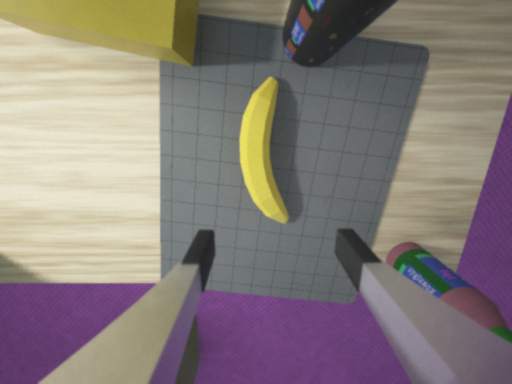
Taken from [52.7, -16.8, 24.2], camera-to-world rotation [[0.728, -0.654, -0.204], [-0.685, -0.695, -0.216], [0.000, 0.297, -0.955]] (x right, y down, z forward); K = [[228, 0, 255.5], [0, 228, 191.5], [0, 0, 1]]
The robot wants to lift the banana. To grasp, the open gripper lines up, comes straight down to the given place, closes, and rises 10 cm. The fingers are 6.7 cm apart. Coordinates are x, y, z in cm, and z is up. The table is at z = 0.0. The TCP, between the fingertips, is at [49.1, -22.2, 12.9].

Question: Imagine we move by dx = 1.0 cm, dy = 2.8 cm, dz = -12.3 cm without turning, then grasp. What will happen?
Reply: It's held firmly, and lifts cleanly.

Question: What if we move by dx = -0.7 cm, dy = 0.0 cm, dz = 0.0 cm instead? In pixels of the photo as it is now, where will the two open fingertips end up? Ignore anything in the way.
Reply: [206, 249] and [325, 248]

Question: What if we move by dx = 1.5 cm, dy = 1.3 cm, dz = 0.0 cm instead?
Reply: [217, 209] and [343, 208]

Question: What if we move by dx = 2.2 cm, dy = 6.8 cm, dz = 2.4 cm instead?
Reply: [114, 121] and [292, 119]

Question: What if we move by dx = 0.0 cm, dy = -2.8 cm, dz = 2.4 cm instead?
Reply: [247, 303] and [386, 302]
